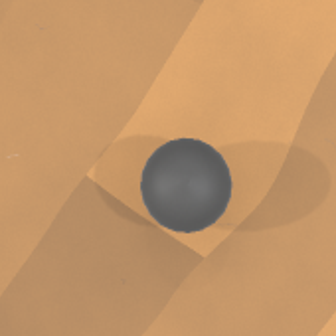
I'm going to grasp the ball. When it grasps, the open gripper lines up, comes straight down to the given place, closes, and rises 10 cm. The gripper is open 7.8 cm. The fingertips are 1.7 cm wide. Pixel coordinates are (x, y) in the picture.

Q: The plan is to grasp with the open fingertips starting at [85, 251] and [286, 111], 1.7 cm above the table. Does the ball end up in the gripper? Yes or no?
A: Yes
